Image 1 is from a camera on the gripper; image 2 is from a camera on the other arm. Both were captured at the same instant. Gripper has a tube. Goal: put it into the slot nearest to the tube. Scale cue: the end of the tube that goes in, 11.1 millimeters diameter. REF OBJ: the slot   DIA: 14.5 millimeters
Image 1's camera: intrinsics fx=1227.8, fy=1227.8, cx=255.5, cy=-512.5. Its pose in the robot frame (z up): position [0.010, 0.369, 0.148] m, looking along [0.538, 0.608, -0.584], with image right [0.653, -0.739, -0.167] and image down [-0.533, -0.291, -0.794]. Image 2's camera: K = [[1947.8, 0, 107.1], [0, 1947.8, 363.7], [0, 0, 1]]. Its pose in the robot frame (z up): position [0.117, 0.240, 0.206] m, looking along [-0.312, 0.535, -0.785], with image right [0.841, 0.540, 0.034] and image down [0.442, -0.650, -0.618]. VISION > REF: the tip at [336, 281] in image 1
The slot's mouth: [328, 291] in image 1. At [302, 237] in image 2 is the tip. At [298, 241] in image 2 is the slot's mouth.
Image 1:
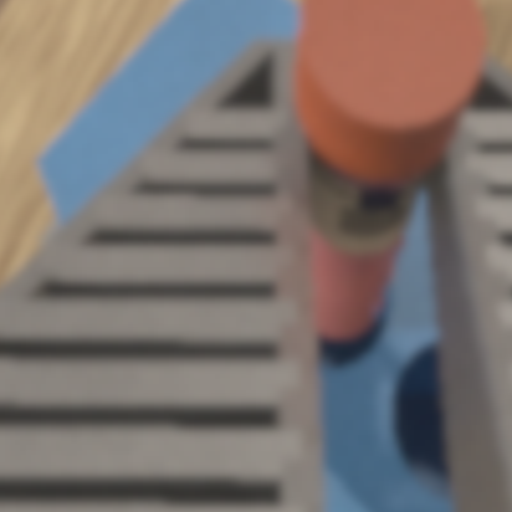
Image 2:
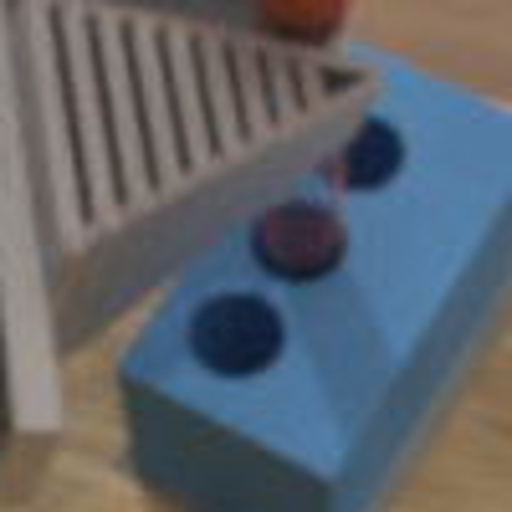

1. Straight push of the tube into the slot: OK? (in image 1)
Yes. It's lined up and straight, so push it straight in.
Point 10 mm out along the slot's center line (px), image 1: [332, 269]
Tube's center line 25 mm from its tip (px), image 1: [350, 218]
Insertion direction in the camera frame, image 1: [0.00, 0.71, 0.71]
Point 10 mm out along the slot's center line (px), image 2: [298, 205]
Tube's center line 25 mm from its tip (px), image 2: [302, 143]
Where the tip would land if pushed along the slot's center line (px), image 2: [302, 245]
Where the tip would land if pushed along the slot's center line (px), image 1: [335, 287]
